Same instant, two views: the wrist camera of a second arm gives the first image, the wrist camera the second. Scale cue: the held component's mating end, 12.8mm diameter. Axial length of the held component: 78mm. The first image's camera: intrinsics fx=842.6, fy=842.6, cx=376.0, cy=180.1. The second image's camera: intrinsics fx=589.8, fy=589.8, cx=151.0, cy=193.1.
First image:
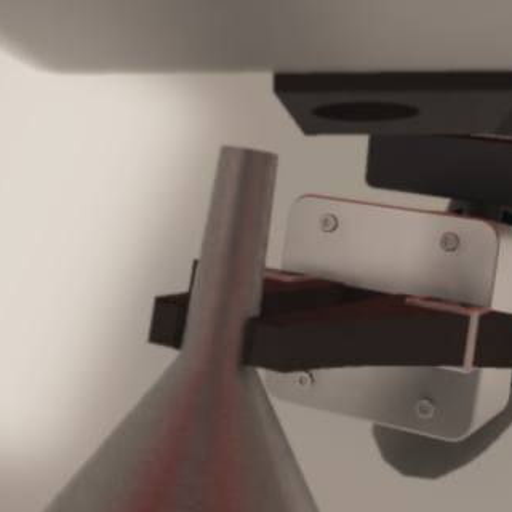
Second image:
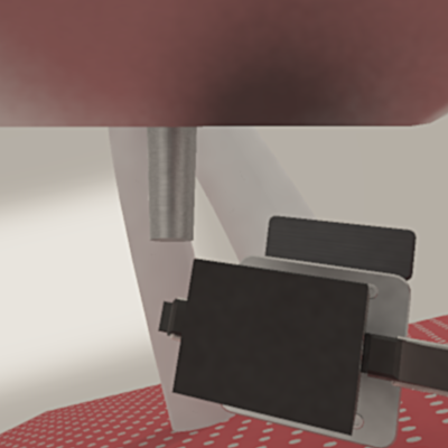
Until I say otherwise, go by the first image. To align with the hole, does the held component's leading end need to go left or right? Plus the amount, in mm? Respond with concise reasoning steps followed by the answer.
Tip at x=249, y=150, hole at x=365, y=112
Gap along the axis ≈ 3.8 mm
Pushed straight in, it lands at x=250, y=129
Its miss has a component of 115.2 px left
Scale that way ≈ 5.99 px/mm
Offset = 115.2 / 5.99 = 19.2 mm
So: 19.2 mm right
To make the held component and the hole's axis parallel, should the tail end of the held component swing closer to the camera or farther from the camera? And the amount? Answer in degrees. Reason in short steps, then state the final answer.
If it were straight, the held component would be seen about 82° from end-on
It's seen about 86° from end-on
Its tail end leans 86 - 82 = 4° farther from the camera, so its tip points closer to the camera
So: 4° closer
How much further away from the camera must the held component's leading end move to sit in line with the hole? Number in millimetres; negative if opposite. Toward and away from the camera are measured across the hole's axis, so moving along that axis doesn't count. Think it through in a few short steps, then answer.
The first image: tip at x=249, y=150, hole at x=365, y=112
The second image: tip at x=171, y=240, hole at x=270, y=275
Let g be the gap along the axis, d the offset away from the first image's camera, and s the offset to the right in the first image
s ≈ -19.2 mm
In the first image it looks 6.6 mm out along the axis: 0.98 g + 0.18 d + 0.01 s = 6.6
In the second image it looks -23.3 mm across the axis (right is positive): -0.28 d + 0.96 s = -23.3
Solving: g = 3.7 mm, d = 17.4 mm
So: -17.4
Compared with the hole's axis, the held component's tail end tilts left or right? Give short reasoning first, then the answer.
Tip at x=249, y=150
50 mm back along its center line: x=204, y=434
If it were straight, that would be at x=247, y=441
The difference has a component of 44.1 px left
At about 5.89 px/mm, that's 44.1 / 5.89 = 7.5 mm
Its tail end leans asin(7.5 / 50) = 9° that way, so its tip points right
So: Left
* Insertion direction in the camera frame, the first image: [-0.01, -0.99, 0.10]
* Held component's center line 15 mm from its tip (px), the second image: x=171, y=176
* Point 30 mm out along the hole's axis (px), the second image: x=286, y=156
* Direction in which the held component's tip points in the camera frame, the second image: [-0.01, 0.99, -0.17]
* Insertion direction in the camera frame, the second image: [-0.17, 0.97, -0.15]
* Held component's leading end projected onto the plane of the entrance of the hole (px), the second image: x=168, y=256
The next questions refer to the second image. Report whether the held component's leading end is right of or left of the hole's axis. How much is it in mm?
24.2 mm left
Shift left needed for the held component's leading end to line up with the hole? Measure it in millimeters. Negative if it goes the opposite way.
-24.2
